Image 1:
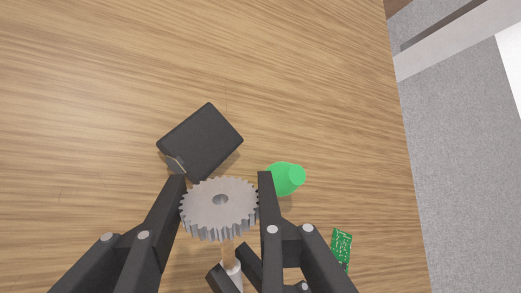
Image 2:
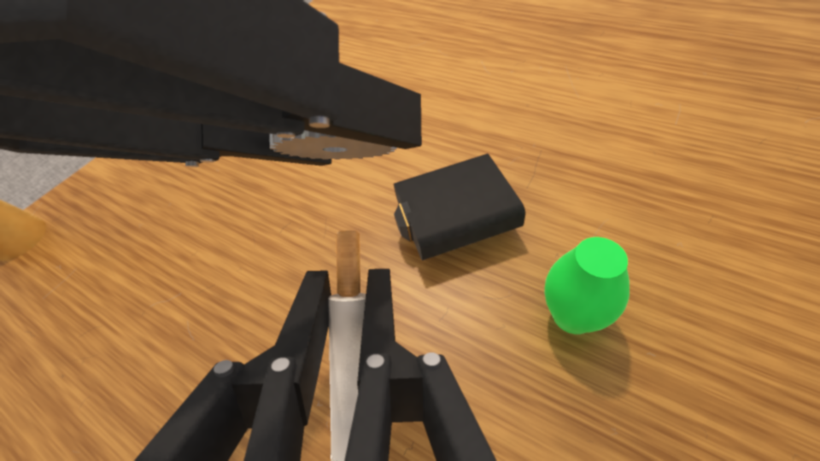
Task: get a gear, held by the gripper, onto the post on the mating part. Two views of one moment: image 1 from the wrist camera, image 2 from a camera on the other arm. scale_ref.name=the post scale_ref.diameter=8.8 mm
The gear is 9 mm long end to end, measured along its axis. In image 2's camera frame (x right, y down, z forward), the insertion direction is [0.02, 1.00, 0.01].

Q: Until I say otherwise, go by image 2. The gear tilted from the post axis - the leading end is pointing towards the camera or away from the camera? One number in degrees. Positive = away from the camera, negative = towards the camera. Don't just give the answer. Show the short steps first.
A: If it were straight, the gear would be seen about 101° from end-on
It's seen about 101° from end-on
Its back end leans 101 - 101 = 0°
So: 0
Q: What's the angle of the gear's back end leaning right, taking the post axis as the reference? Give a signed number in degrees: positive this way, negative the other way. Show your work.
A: Leading end at x=335, y=149
10 mm back along its center line: x=334, y=122
If it were straight, that would be at x=334, y=122
The difference has a component of 0.2 px left
At about 2.79 px/mm, that's 0.2 / 2.79 = 0.1 mm
Its back end leans asin(0.1 / 10) = 1° that way, so its leading end points right
So: -1
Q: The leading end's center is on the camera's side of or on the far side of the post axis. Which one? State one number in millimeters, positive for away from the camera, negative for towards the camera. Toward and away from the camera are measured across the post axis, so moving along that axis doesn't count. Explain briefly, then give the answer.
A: Image 2: leading end at x=335, y=149, post at x=347, y=230
Image 1: leading end at x=221, y=210, post at x=226, y=239
Let g be the gap along the axis, d the offset away from image 2's camera, and s the offset to the right in image 2
s ≈ -4.1 mm
In image 2 it looks 29.7 mm out along the axis: 1.0 g + 0.01 d = 29.7
In image 1 it looks -0.9 mm across the axis (right is positive): -0.69 d + 0.73 s = -0.9
Solving: g = 29.7 mm, d = -3.0 mm
So: -3.0
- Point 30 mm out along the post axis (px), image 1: x=222, y=204
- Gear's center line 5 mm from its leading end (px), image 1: x=220, y=204
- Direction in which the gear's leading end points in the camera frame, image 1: [0.02, 0.88, 0.48]
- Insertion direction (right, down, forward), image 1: [0.02, 0.88, 0.48]
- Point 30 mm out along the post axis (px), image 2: x=346, y=150
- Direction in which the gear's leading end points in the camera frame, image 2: [0.02, 1.00, 0.02]
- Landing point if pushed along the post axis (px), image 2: x=336, y=230
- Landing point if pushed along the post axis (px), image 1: x=226, y=246
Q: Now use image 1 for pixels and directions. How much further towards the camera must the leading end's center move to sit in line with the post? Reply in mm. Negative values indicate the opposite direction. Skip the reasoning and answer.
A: -5.1
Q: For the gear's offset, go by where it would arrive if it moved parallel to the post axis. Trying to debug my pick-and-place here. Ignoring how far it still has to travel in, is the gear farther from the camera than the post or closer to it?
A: Closer
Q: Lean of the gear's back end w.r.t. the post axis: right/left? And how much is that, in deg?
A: 0°
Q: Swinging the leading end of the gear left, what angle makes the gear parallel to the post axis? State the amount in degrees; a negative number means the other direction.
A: 0
